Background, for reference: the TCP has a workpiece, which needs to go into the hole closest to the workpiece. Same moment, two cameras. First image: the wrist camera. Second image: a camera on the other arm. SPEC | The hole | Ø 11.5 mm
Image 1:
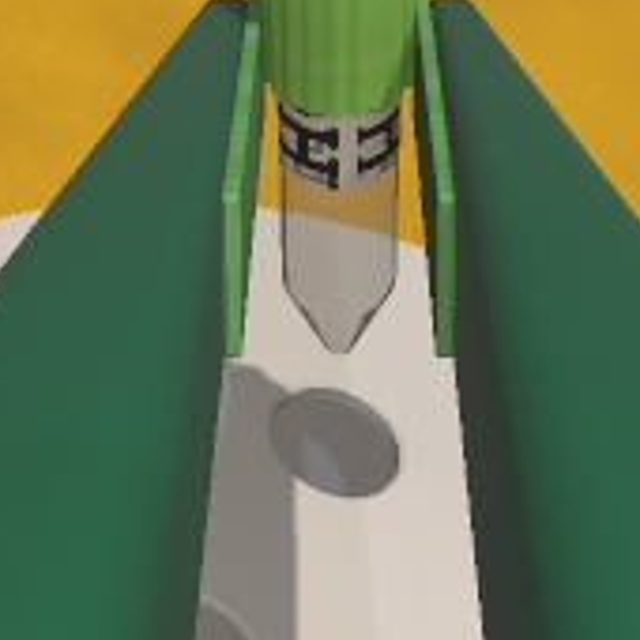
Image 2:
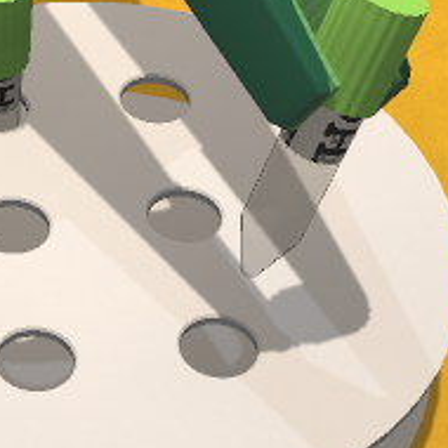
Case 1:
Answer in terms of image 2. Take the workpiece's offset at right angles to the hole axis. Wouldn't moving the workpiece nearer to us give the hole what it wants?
Yes

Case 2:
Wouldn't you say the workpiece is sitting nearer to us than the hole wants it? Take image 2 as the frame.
No

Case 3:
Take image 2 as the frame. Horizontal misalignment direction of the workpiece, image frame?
right

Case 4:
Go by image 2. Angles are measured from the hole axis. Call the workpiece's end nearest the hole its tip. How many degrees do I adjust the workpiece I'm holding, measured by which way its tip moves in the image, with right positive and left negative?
12°

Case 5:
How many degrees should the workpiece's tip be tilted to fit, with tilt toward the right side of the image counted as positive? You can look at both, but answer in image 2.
12°

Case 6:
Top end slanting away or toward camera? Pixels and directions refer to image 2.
away

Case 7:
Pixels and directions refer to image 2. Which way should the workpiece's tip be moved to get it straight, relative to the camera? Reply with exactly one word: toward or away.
away
